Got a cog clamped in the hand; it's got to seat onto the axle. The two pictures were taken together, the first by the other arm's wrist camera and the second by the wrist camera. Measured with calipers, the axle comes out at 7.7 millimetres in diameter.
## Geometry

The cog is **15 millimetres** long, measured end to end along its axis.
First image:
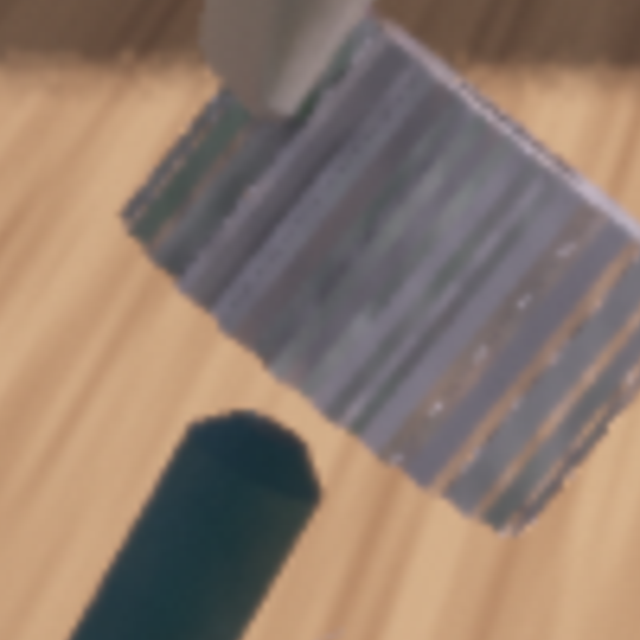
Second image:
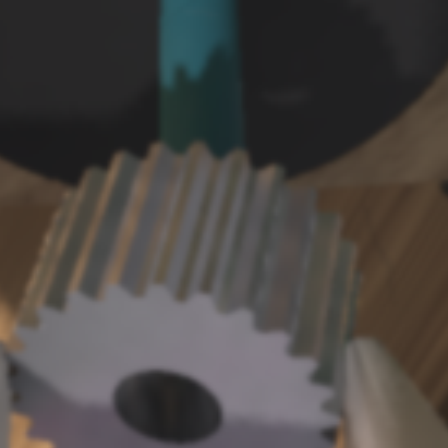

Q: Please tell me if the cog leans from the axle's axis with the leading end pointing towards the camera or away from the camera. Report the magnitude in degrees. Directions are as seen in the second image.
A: 0.7° away

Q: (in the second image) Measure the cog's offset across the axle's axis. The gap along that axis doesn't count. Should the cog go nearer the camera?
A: No

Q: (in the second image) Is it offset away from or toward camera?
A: Toward

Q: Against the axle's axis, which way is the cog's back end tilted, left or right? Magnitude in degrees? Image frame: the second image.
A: 10.9° left

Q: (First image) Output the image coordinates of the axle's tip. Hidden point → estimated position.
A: (273, 429)

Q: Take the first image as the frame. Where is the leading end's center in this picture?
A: (322, 372)

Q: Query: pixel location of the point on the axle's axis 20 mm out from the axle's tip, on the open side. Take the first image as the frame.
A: (469, 84)

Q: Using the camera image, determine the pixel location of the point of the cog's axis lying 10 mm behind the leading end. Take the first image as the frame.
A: (449, 215)

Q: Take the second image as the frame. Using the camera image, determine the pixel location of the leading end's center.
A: (203, 266)

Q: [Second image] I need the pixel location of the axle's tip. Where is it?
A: (203, 244)

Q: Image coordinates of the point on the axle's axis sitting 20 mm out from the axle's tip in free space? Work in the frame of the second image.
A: (207, 428)

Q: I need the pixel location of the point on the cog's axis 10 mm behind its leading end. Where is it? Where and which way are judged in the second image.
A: (181, 355)

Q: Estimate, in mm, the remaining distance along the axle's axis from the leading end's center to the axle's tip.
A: 4 mm

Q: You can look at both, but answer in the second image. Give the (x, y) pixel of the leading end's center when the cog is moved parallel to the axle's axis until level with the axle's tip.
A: (203, 233)

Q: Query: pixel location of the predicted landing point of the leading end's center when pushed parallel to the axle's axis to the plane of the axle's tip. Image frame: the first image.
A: (283, 441)
